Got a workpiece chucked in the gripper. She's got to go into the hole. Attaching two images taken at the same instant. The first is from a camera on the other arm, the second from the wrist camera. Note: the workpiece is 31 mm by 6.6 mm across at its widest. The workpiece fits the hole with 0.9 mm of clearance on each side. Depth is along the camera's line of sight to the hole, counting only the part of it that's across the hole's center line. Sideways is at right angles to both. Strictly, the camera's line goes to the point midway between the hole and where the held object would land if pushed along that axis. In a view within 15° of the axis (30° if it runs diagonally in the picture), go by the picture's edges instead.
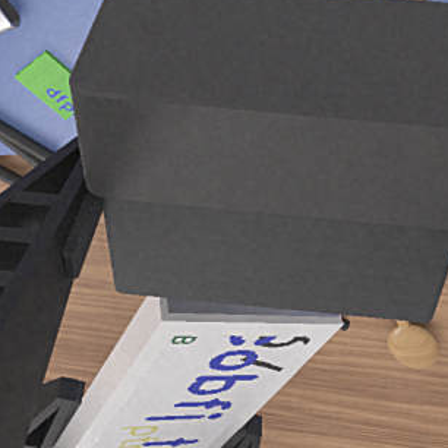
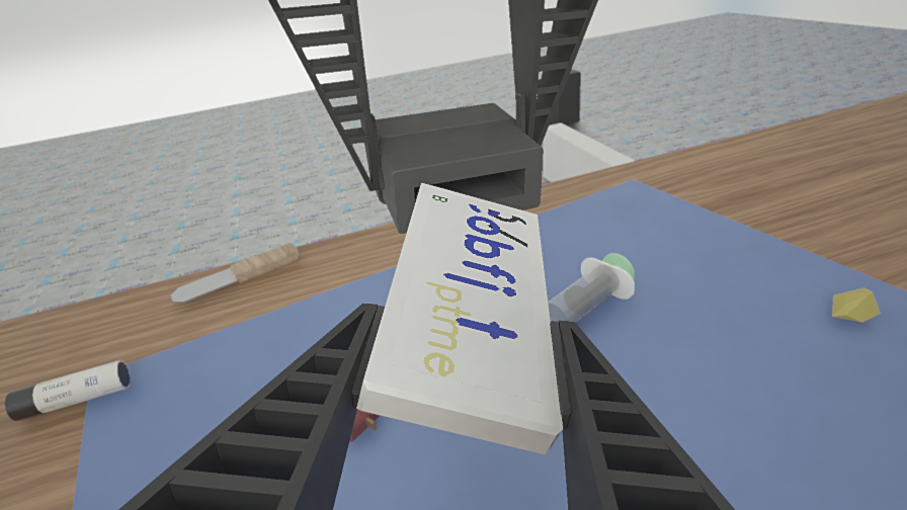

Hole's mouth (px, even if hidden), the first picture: x=277, y=250
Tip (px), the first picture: x=256, y=300
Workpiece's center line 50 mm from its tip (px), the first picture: x=152, y=427
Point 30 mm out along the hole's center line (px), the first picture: x=268, y=356
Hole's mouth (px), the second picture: x=471, y=191
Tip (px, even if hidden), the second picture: x=476, y=208
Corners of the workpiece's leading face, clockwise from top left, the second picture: x=424, y=185, x=532, y=214, x=526, y=230, x=420, y=201
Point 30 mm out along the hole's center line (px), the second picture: x=513, y=244
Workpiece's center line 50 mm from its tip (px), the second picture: x=465, y=340
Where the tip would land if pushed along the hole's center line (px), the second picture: x=462, y=189
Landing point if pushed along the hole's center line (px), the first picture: x=259, y=254
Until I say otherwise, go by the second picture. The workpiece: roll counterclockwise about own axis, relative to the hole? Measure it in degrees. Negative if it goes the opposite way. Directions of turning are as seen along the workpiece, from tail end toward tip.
-17.3
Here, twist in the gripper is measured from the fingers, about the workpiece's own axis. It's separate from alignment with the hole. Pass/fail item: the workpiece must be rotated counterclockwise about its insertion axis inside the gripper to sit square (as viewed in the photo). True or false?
True
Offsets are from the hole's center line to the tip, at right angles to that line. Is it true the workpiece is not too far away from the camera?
Yes
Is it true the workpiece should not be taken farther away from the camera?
No
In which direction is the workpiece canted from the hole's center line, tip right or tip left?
Right
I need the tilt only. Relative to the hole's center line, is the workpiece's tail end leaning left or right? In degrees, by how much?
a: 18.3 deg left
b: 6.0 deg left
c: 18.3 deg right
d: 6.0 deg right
a
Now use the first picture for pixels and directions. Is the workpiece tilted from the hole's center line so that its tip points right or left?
Right
